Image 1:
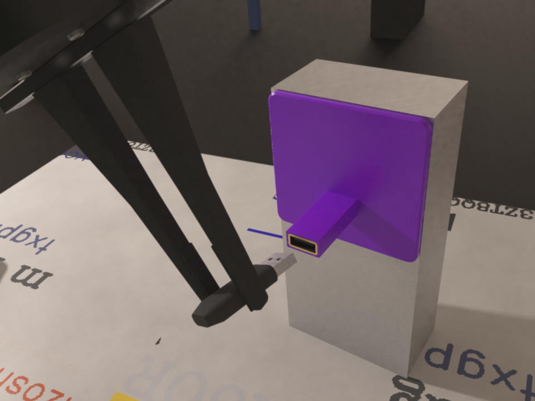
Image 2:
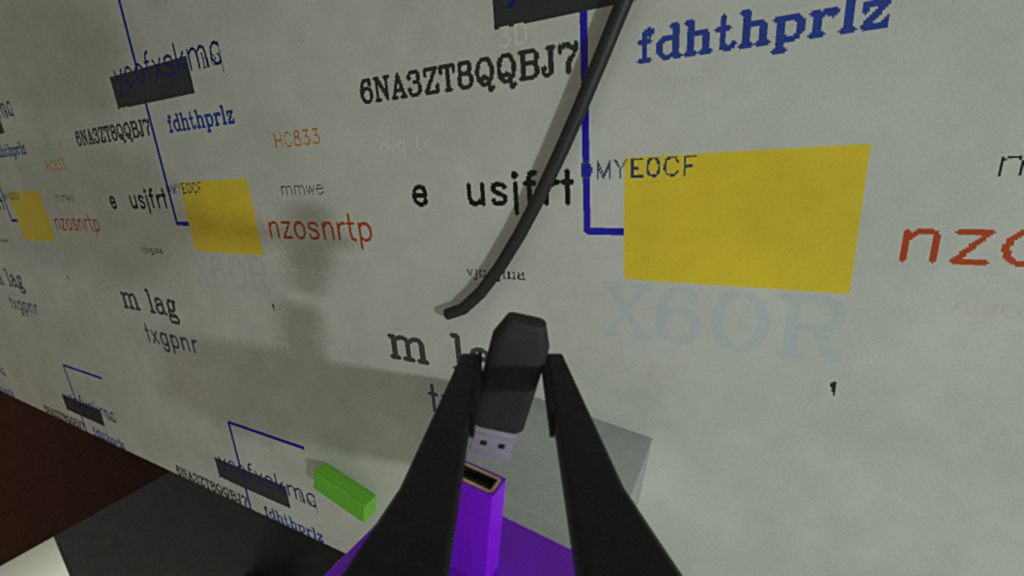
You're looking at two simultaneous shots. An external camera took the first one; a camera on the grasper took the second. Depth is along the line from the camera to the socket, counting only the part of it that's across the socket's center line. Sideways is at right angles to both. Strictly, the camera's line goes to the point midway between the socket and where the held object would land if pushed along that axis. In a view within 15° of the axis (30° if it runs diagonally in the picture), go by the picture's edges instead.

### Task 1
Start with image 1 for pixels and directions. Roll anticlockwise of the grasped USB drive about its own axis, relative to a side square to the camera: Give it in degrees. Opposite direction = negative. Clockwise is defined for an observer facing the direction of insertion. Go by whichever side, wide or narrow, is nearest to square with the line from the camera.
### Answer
-22
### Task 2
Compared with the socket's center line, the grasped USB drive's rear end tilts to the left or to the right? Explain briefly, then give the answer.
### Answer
Tip at x=286, y=257
30 mm back along its center line: x=232, y=296
If it were straight, that would be at x=242, y=302
The difference has a component of 11.4 px to the left
At about 2.68 px/mm, that's 11.4 / 2.68 = 4.3 mm
Its rear end leans asin(4.3 / 30) = 8° that way, so its tip points to the right
Answer: left
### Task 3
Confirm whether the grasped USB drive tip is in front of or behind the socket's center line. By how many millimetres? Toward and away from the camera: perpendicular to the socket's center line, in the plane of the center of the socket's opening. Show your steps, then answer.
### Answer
Image 1: tip at x=286, y=257, socket at x=302, y=244
Image 2: tip at x=488, y=453, socket at x=476, y=477
Let g be the gap along the axis, d the offset away from image 1's camera, and s the offset to the right in image 1
s ≈ -1.3 mm
In image 1 it looks 8.4 mm out along the axis: 0.76 g + 0.66 d = 8.4
In image 2 it looks 3.1 mm across the axis (right is positive): 0.9 d - 0.44 s = 3.1
Solving: g = 8.6 mm, d = 2.8 mm
Answer: 2.8 mm behind
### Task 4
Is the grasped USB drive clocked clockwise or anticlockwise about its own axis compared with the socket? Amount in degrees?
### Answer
28° anticlockwise
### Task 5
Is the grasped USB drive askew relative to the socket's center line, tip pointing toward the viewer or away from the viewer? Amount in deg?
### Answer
6° toward
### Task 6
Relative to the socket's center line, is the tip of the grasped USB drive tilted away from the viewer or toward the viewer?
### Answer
toward
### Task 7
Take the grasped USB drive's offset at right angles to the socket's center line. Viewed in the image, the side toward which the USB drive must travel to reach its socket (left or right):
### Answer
Right
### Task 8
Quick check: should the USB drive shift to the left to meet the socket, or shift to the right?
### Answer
It should shift to the right.
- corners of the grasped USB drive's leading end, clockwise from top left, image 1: x=275, y=252, x=293, y=252, x=297, y=262, x=279, y=261
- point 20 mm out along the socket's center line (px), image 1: x=276, y=272
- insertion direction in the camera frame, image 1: [0.56, -0.49, 0.66]
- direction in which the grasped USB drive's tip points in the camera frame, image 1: [0.70, -0.44, 0.56]
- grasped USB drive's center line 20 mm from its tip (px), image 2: x=503, y=399
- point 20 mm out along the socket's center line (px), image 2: x=479, y=420
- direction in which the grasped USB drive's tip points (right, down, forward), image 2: [-0.23, 0.88, 0.41]
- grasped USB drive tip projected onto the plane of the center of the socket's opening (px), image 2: x=486, y=477
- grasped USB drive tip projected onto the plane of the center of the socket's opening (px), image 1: x=297, y=245
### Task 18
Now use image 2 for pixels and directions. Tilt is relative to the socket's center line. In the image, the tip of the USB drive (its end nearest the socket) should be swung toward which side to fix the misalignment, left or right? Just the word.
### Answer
right
